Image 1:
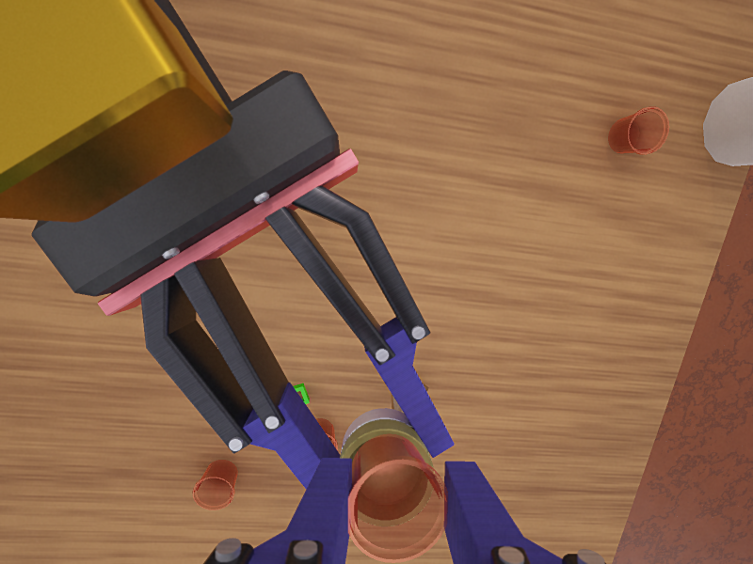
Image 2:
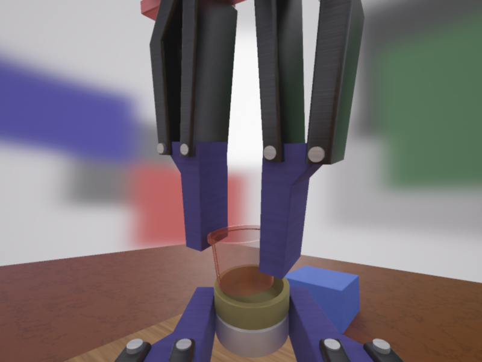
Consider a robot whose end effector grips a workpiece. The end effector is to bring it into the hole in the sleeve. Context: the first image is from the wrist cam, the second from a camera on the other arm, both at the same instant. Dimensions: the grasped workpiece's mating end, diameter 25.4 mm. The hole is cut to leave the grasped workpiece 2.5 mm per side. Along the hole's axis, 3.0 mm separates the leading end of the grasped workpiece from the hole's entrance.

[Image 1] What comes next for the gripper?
Tilt the workpiece's tail end 5.9 degrees left and 3.5 degrees closer to the camera, pivoting on its leading end. Shift the workpiece 5 mm farther from the camera. Then push it straight in.
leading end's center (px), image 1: (387, 469)
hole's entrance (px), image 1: (385, 478)
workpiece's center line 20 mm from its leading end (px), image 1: (397, 505)
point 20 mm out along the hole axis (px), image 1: (388, 512)
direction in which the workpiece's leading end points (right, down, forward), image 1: [-0.12, -0.04, 0.99]
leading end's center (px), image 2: (245, 281)
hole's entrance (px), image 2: (251, 282)
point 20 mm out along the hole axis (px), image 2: (251, 242)
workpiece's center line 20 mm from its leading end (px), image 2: (242, 237)
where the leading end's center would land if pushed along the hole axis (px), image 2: (245, 287)
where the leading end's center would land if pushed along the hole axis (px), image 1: (386, 464)

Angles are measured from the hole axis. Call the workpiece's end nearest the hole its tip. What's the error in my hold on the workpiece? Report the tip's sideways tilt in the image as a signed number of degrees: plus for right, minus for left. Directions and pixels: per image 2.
3.8°

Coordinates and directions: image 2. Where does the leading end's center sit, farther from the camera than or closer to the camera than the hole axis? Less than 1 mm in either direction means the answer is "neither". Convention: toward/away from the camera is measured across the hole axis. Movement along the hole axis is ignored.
closer

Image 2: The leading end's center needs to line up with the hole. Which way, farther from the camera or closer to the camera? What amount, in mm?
farther, 4 mm
